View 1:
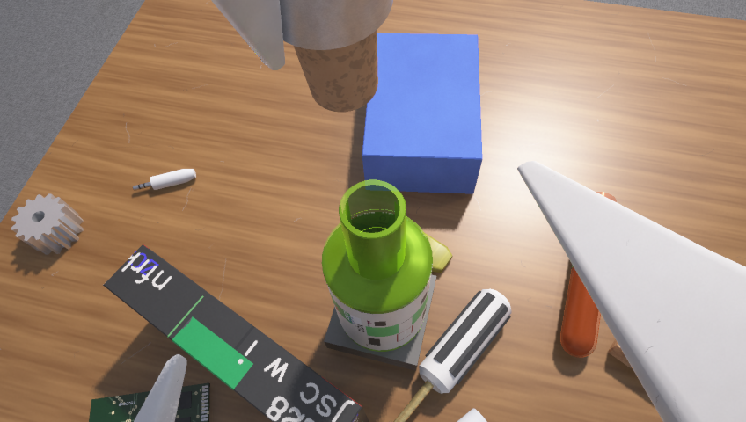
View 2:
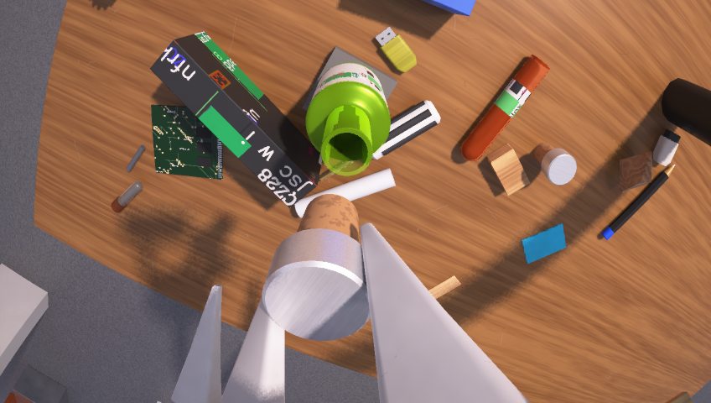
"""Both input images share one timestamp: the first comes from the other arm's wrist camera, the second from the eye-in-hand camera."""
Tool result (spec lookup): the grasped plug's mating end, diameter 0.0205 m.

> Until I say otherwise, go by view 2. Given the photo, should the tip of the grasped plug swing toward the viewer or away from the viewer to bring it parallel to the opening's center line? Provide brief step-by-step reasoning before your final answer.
If it were straight, the grasped plug would be seen about 31° from end-on
It's seen about 33° from end-on
Its rear end leans 33 - 31 = 2° away from the viewer, so its tip points toward the viewer
Answer: Away

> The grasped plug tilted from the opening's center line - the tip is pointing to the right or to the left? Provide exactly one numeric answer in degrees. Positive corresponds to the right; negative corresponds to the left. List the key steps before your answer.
Tip at (331, 217)
30 mm back along its center line: (321, 275)
If it were straight, that would be at (326, 272)
The difference has a component of 4.3 px to the left
At about 3.61 px/mm, that's 4.3 / 3.61 = 1.2 mm
Its rear end leans asin(1.2 / 30) = 2° that way, so its tip points to the right
Answer: 2

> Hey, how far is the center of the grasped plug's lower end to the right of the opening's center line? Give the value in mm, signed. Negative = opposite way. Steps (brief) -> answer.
Tip at (331, 217), opening at (346, 152)
Gap along the axis ≈ 66.6 mm
Pushed straight in, it lands at (338, 147)
Its miss has a component of 8.6 px to the left
Scale that way ≈ 2.05 px/mm
Offset = 8.6 / 2.05 = 4.2 mm
Answer: -4.2

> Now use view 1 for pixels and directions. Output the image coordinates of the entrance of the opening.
(372, 208)

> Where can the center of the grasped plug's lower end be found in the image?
(344, 84)

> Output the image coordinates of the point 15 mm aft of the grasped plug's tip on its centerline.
(336, 43)

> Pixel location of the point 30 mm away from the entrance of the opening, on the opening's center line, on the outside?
(368, 164)

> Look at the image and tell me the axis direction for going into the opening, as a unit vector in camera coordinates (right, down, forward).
[0.04, 0.47, 0.88]

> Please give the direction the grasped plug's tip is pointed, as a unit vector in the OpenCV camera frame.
[0.08, 0.44, 0.90]

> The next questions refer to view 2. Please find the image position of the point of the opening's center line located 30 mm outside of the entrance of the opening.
(345, 178)

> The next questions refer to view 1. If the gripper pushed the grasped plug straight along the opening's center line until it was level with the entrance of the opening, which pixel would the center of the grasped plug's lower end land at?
(360, 204)

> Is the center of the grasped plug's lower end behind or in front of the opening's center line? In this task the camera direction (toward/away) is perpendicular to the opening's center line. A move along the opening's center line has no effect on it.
Behind

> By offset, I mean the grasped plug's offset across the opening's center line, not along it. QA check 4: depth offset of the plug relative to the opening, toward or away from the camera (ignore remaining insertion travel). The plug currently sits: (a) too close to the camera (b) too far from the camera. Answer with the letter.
b
